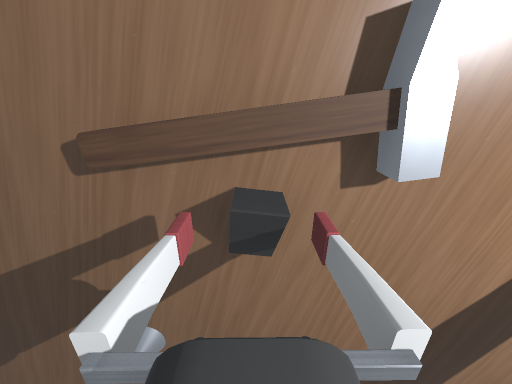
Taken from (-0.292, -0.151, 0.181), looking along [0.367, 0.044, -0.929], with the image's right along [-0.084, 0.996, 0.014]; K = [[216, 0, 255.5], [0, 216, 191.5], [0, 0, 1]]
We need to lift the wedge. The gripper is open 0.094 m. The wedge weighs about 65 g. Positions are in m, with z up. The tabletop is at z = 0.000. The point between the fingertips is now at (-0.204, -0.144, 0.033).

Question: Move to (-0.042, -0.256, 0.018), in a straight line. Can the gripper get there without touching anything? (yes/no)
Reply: yes

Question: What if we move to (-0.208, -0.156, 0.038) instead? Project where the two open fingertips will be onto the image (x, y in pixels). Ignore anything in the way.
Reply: (174, 225) and (299, 224)

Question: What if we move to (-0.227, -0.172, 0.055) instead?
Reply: (140, 210) and (285, 210)

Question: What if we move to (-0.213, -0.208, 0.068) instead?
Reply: (70, 237) and (226, 236)
